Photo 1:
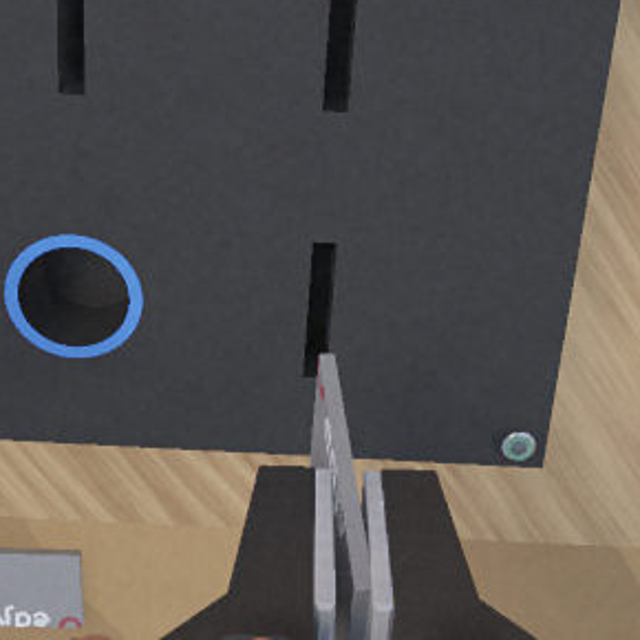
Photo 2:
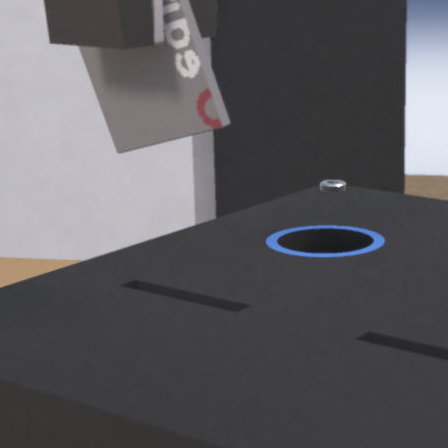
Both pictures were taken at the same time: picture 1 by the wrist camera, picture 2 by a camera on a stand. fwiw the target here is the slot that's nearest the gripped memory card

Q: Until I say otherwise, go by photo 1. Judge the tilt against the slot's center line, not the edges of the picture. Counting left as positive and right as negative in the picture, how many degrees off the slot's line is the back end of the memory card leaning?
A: -7°
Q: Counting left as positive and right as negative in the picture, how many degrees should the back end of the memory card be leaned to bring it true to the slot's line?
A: 7°
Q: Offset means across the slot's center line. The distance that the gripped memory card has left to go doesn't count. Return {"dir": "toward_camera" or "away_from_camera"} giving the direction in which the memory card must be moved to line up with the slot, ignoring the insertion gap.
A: {"dir": "toward_camera"}
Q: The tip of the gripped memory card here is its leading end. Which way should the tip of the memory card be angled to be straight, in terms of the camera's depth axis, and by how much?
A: Away from the camera, 17°
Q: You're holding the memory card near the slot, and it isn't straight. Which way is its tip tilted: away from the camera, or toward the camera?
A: toward
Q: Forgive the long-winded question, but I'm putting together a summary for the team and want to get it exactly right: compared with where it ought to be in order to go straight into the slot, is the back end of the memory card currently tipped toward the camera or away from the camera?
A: Away
